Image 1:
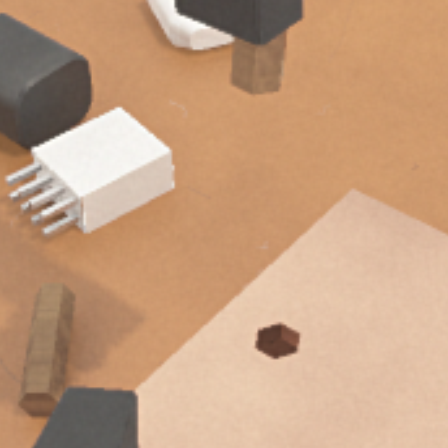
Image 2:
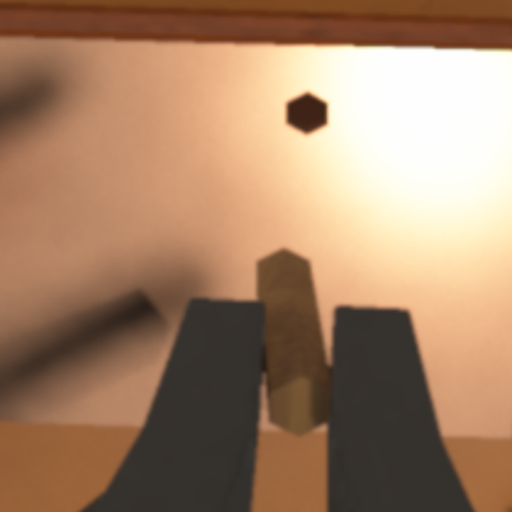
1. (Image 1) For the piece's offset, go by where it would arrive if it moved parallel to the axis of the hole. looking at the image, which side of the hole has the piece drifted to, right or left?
left
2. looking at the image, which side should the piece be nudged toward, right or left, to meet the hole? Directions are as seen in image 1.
right
